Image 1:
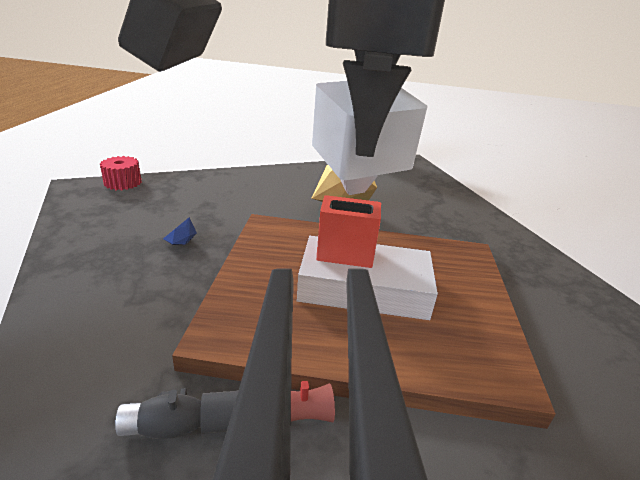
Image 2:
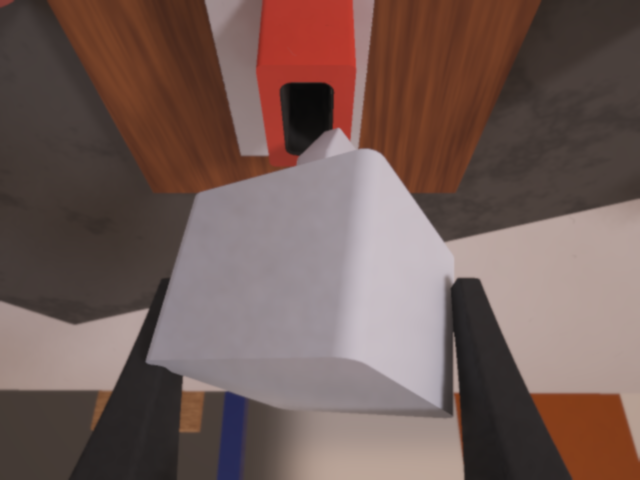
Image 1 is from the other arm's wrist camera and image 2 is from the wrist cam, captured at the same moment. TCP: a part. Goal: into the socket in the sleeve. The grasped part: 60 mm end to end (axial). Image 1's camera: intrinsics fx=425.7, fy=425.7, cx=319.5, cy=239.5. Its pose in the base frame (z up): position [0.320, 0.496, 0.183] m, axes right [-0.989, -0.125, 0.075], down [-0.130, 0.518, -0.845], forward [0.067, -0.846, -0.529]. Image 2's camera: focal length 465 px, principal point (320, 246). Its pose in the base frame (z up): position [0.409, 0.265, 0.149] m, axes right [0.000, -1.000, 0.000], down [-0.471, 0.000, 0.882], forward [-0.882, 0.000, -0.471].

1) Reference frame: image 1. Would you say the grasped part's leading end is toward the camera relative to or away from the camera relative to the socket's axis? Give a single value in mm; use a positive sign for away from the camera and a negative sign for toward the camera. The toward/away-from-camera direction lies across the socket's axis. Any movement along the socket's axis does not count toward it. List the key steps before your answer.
Image 1: leading end at (355, 191), socket at (351, 206)
Image 2: leading end at (342, 144), socket at (307, 122)
Let g be the gap along the axis, d the offset away from image 1's camera, and s the offset to the right in image 1
s ≈ 1.1 mm
In image 1 it looks 9.2 mm out along the axis: 0.89 g + 0.45 d = 9.2
In image 2 it looks 8.6 mm across the axis (right is positive): 1.0 d + 0.04 s = 8.6
Solving: g = 6.0 mm, d = 8.6 mm
So: 8.6

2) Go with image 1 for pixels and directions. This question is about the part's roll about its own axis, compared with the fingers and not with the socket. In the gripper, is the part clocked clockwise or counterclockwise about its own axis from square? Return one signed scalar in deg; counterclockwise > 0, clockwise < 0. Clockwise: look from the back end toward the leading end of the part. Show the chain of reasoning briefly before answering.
Across its leading end, its midline runs from (347, 193) to (363, 190)
Square in the fingers, that would run from (346, 190) to (364, 193)
So it's rolled about 31° counterclockwise
So: 31

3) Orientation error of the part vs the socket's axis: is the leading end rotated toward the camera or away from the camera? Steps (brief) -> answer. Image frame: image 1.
Leading end at (355, 191)
20 mm back along its center line: (359, 162)
If it were straight, that would be at (359, 160)
The difference has a component of 1.7 px toward the camera
At about 0.63 px/mm, that's 1.7 / 0.63 = 2.7 mm
Its back end leans asin(2.7 / 20) = 8° that way, so its leading end points away from the camera
So: away

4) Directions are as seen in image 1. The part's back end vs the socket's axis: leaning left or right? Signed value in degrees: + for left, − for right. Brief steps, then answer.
Leading end at (355, 191)
20 mm back along its center line: (359, 162)
If it were straight, that would be at (359, 160)
The difference has a component of 0.6 px right
At about 1.73 px/mm, that's 0.6 / 1.73 = 0.3 mm
Its back end leans asin(0.3 / 20) = 1° that way, so its leading end points left
So: -1

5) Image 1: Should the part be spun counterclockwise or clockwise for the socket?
Clockwise
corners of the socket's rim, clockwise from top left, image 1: (332, 200), (372, 205), (371, 213), (330, 208)
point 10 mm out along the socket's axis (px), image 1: (353, 191)
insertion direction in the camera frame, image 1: [-0.08, 0.85, 0.53]
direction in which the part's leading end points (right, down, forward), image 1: [-0.08, 0.77, 0.64]
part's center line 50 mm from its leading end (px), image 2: (314, 342)
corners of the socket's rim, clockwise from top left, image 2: (281, 84), (331, 84), (329, 154), (288, 154)
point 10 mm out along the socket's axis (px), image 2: (307, 154)
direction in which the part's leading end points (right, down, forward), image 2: [0.13, -0.88, 0.45]
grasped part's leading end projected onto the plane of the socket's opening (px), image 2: (341, 125)
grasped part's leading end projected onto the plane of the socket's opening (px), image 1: (354, 200)
